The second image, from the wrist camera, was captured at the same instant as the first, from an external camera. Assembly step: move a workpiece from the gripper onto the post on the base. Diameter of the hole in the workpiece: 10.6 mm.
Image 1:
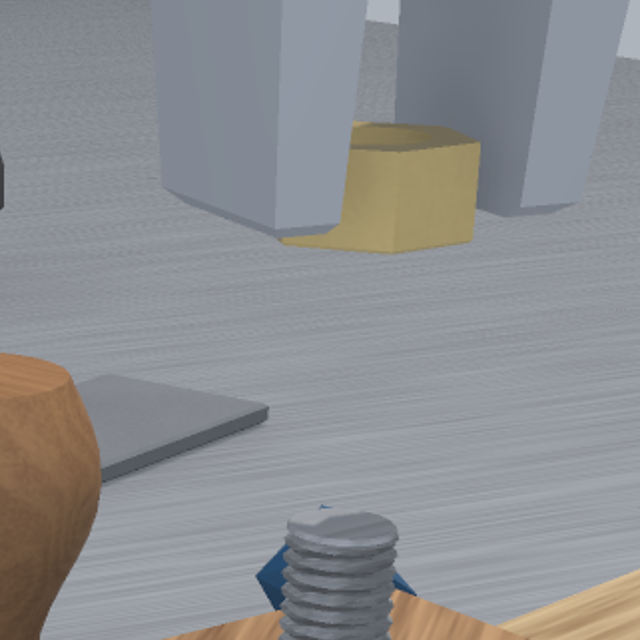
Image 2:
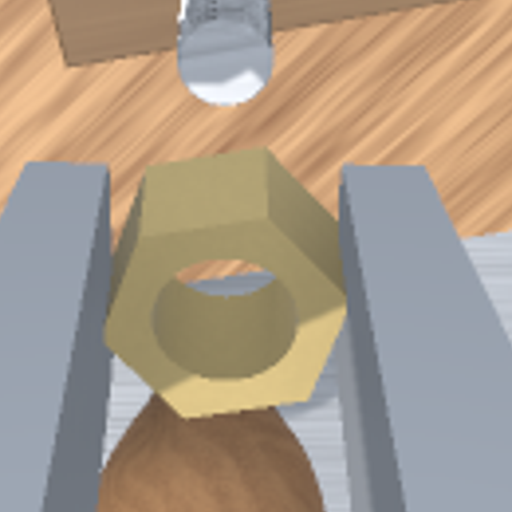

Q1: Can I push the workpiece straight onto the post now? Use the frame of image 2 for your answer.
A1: Yes. It's lined up and straight, so push it straight on.
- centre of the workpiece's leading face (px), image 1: (361, 234)
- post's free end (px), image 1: (342, 523)
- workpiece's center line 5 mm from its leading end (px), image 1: (365, 176)
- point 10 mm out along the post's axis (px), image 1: (349, 415)
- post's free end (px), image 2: (225, 65)
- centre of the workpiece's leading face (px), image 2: (225, 240)
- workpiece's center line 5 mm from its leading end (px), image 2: (225, 286)
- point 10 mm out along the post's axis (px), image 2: (225, 123)
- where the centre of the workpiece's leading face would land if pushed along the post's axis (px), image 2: (226, 63)
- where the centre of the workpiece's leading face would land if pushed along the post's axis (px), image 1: (342, 524)
